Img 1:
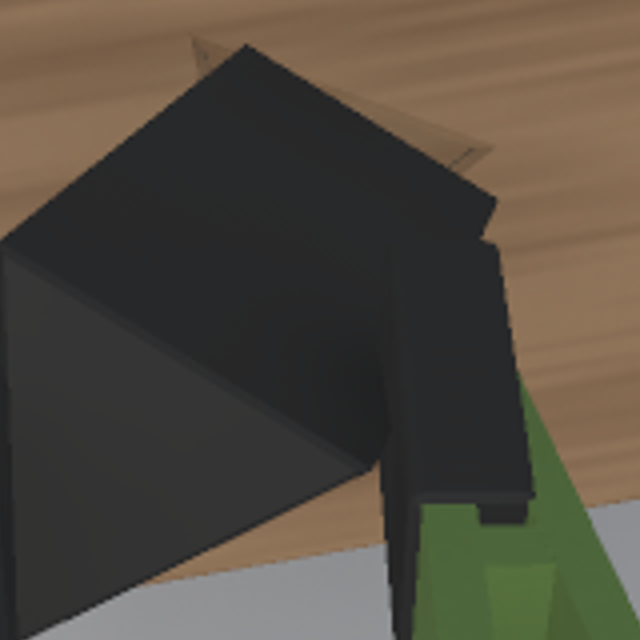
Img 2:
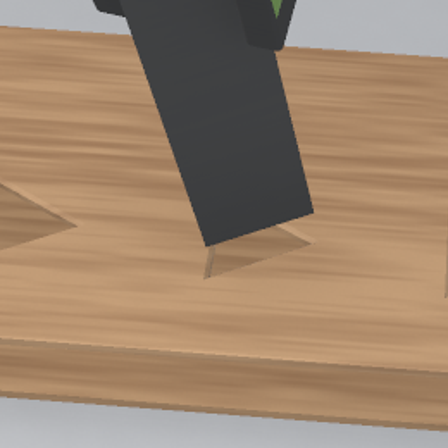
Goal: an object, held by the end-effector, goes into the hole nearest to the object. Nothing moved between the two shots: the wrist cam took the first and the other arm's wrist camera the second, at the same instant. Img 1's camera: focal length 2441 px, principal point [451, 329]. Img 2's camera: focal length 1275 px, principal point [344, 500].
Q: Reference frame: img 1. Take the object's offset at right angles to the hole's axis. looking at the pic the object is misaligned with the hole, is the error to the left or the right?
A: to the right
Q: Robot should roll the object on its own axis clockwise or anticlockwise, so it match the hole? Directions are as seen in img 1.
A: anticlockwise
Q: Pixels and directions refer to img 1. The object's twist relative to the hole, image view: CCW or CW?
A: CW
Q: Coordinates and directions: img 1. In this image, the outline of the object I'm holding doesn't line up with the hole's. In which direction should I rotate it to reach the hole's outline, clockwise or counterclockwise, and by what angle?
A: Counterclockwise, 10°.
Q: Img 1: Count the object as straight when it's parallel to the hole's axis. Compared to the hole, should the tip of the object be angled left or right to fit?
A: Left.
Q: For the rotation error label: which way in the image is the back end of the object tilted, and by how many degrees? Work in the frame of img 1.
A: Left, 11°
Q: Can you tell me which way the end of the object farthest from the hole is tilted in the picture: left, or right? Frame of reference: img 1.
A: Left
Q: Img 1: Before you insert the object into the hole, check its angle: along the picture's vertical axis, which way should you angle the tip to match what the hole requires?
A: Down
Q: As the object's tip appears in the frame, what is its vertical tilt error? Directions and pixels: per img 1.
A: Tip tilted up
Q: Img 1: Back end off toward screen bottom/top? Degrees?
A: Toward screen bottom, 2°
